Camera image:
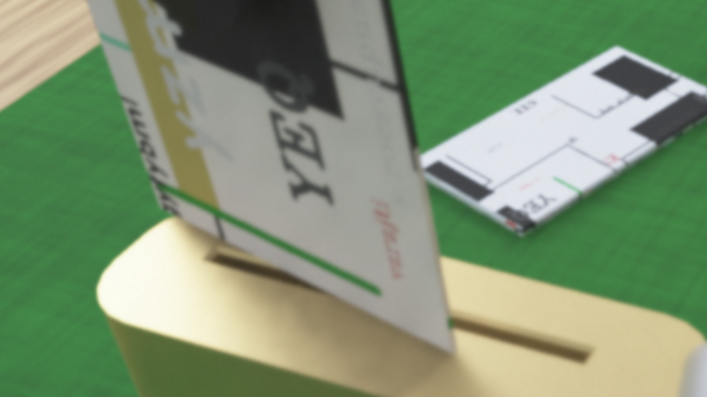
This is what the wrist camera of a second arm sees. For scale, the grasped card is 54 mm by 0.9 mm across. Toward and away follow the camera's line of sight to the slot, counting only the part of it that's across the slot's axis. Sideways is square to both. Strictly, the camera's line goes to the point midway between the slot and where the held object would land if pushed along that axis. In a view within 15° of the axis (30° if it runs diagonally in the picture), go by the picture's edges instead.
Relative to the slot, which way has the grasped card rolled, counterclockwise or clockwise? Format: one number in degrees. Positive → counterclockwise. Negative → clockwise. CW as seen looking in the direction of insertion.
-12
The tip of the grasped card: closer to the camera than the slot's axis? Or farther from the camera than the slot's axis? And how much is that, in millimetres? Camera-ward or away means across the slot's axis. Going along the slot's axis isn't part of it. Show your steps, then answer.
Tip at [300, 275], slot at [392, 302]
Gap along the axis ≈ 0.2 mm
Pushed straight in, it lands at [301, 276]
Its miss has a component of 45.7 px farther from the camera
Scale that way ≈ 4.84 px/mm
Offset = 45.7 / 4.84 = 9.4 mm
Answer: 9.4 mm farther
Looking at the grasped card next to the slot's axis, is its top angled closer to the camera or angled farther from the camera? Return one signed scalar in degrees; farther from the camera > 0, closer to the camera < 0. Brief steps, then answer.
Tip at [300, 275]
30 mm back along its center line: [244, 78]
If it were straight, that would be at [244, 78]
The difference has a component of 0.1 px closer to the camera
At about 4.36 px/mm, that's 0.1 / 4.36 = 0.0 mm
Its top leans asin(0.0 / 30) = 0° that way
Answer: 0
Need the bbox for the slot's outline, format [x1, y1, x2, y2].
[209, 249, 589, 360]
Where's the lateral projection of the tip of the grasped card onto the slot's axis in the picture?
[392, 301]
